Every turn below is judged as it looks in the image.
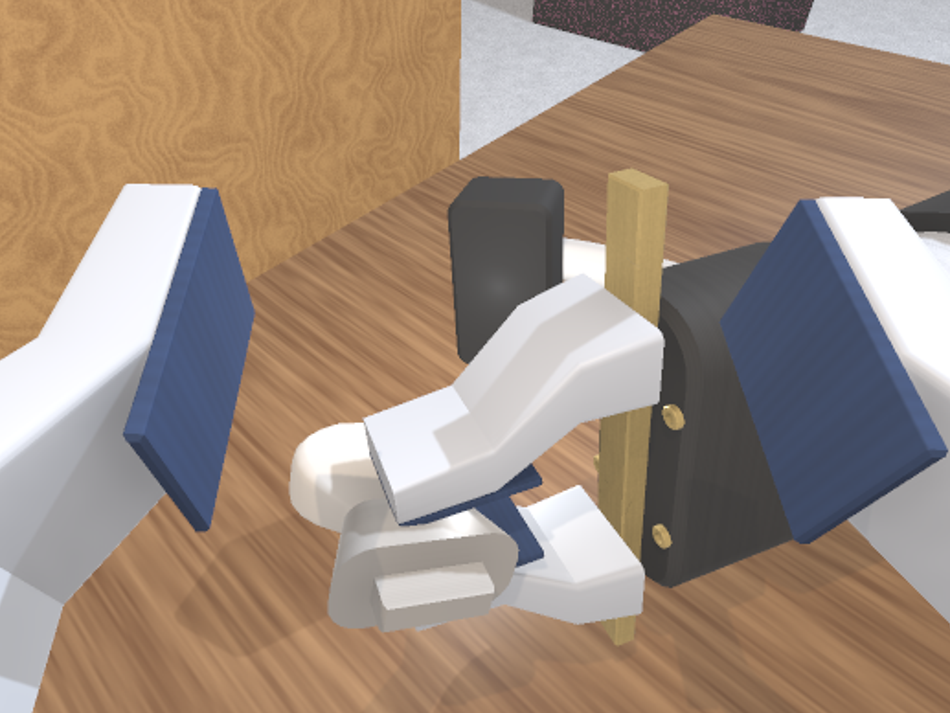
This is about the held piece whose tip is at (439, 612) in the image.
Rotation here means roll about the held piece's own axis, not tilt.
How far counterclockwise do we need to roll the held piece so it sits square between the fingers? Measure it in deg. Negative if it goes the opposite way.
16
